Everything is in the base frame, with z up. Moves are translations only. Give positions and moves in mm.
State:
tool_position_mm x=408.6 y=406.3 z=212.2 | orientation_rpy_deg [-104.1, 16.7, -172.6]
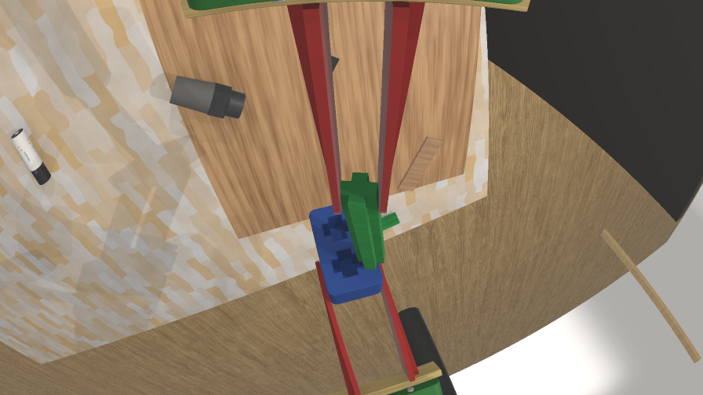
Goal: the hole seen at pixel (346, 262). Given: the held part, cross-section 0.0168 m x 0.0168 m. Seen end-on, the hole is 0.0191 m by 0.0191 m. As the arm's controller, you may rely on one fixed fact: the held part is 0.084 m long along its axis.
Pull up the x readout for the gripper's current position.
408.6
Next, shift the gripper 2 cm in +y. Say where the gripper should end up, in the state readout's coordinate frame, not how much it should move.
x=408.6 y=426.3 z=212.2
